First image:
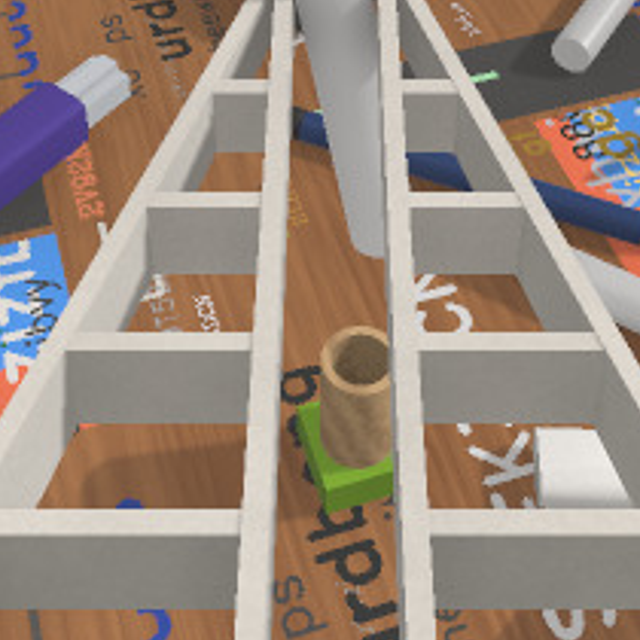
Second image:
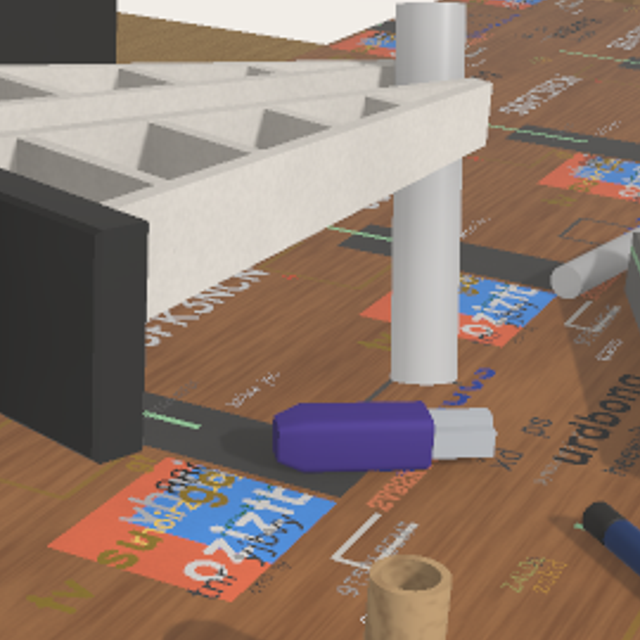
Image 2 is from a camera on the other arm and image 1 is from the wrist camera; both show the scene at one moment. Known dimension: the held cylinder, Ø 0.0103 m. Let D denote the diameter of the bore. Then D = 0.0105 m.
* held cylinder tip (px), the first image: (384, 233)
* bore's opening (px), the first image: (361, 359)
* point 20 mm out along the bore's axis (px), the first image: (364, 285)
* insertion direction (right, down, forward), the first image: [-0.02, 0.79, 0.62]
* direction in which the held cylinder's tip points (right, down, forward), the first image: [0.18, 0.85, 0.50]
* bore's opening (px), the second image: (410, 574)
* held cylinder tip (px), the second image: (423, 378)
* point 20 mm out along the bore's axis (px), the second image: (420, 468)
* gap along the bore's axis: 3.8 cm
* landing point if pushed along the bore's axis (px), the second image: (404, 589)
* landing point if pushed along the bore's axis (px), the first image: (375, 381)
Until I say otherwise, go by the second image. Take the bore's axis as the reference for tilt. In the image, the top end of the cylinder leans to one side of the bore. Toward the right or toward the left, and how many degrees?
Toward the left, 4.1°
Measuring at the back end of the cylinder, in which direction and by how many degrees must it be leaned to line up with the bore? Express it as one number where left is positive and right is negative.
-4.1°
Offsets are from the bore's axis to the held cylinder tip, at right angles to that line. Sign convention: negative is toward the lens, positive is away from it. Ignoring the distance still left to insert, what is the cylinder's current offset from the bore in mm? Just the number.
-5
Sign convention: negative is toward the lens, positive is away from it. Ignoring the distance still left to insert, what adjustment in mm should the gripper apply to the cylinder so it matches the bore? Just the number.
5
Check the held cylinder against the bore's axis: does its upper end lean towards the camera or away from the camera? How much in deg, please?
away, 13.2°
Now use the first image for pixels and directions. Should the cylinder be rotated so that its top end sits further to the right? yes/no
yes
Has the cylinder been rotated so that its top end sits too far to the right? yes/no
no
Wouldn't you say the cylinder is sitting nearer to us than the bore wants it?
Yes
